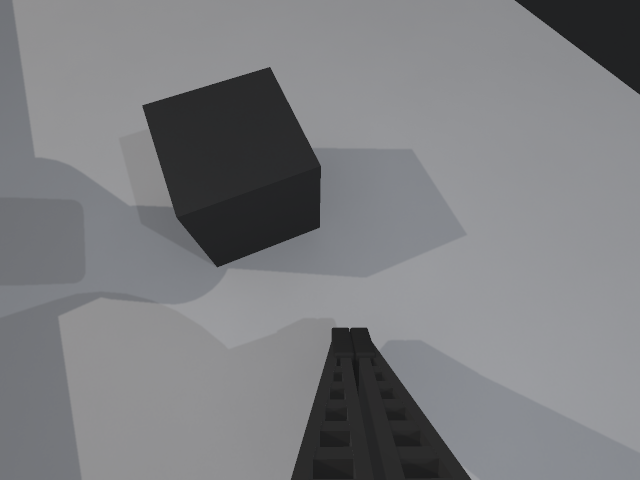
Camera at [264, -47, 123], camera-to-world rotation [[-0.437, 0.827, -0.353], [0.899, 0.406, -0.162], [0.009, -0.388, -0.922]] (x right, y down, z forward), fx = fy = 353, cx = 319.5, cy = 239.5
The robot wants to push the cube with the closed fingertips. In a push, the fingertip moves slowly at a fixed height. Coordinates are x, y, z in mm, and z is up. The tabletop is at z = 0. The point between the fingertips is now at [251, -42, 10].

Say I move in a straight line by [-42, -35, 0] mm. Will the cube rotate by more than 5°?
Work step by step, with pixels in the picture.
The push goes from [349, 354] to [307, 202].
In the picture, it goes mostly up.
The center of mass is at [241, 174]. Projected to the push's height, it's at [247, 190].
The push's line passes right of the center of mass.
Pushing up, right of the center of mass, turns it counterclockwise.
Answer: Yes.
